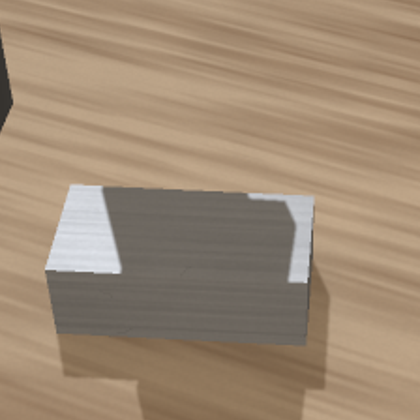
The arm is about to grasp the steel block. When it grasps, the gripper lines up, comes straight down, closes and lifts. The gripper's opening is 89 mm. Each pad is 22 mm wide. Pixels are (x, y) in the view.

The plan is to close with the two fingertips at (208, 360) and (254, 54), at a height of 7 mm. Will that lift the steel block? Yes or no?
Yes
